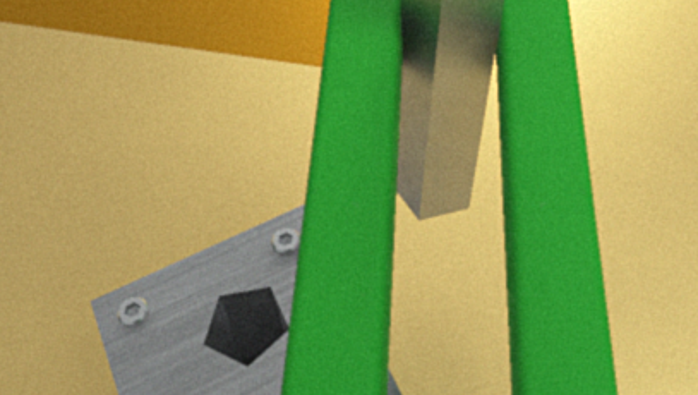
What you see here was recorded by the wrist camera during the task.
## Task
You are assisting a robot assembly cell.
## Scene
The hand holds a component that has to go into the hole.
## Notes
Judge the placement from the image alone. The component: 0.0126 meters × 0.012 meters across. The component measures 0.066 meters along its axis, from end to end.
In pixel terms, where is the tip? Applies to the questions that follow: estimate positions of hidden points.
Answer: (433, 184)
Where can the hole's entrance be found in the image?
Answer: (246, 324)
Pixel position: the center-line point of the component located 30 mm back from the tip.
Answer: (448, 55)
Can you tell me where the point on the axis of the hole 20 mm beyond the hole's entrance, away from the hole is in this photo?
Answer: (221, 256)
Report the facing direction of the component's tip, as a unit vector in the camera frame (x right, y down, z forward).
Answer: [-0.08, 0.69, 0.72]
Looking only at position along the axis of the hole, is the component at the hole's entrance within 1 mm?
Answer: no
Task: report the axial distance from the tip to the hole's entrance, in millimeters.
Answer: 15.6 mm
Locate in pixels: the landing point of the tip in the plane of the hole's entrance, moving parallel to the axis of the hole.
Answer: (436, 239)
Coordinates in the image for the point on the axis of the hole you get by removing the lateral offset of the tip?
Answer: (227, 272)
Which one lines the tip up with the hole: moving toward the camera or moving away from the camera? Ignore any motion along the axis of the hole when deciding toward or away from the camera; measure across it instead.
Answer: toward
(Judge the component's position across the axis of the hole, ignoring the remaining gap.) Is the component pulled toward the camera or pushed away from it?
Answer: pushed
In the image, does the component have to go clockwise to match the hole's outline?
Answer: No.
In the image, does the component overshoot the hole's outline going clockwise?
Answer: Yes.
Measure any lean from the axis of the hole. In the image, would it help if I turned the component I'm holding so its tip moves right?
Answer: Yes
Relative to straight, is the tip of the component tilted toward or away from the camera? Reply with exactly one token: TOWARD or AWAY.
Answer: AWAY
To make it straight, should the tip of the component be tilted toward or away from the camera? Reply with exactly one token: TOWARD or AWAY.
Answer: TOWARD
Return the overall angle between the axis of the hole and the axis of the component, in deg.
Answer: 5.8°
